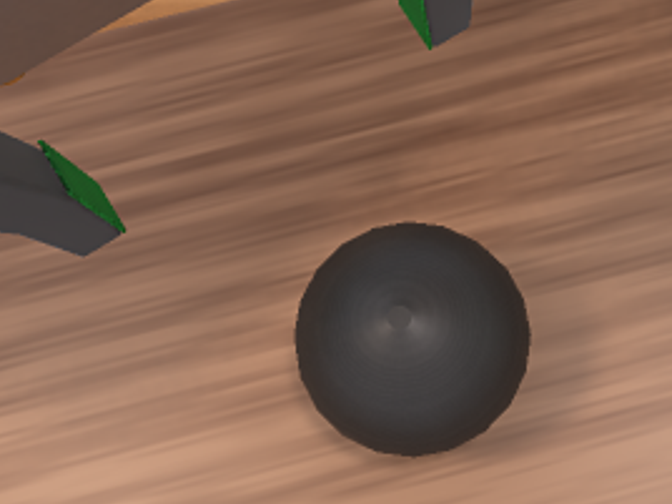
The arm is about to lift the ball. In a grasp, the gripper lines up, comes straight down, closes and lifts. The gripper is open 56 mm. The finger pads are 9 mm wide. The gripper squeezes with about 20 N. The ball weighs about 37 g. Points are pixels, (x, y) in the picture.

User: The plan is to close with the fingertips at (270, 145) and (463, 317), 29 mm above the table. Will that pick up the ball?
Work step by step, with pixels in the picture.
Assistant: Way in: a finger hits the ball at (442, 317).
Answer: No
